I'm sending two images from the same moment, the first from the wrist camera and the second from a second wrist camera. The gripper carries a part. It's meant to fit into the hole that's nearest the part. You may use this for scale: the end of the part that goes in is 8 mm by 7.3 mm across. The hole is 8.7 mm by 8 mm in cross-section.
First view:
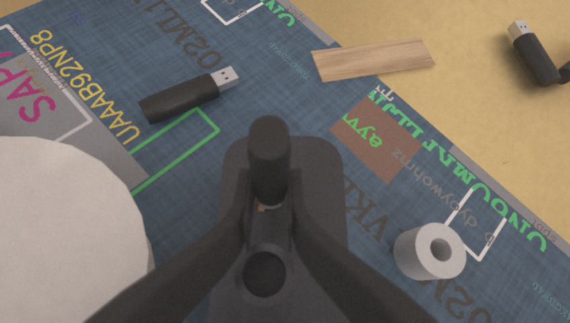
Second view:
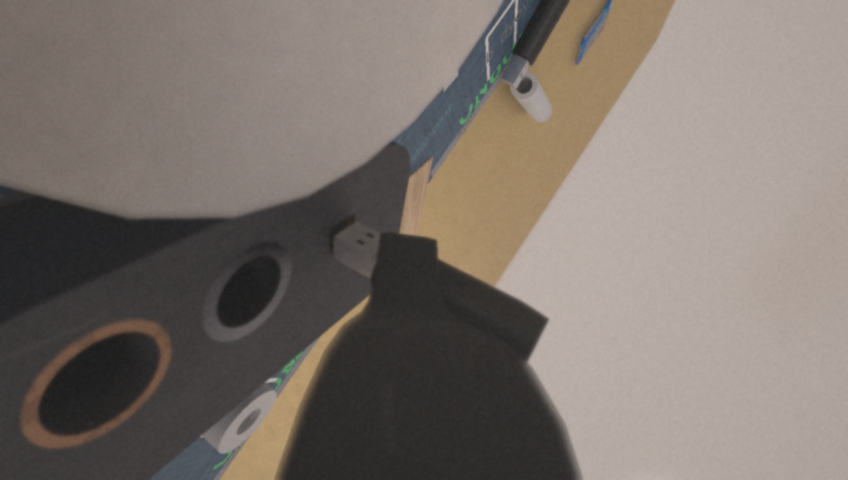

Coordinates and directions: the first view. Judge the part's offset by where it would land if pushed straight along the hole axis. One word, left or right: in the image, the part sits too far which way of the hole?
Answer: right

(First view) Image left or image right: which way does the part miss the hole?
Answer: Image right
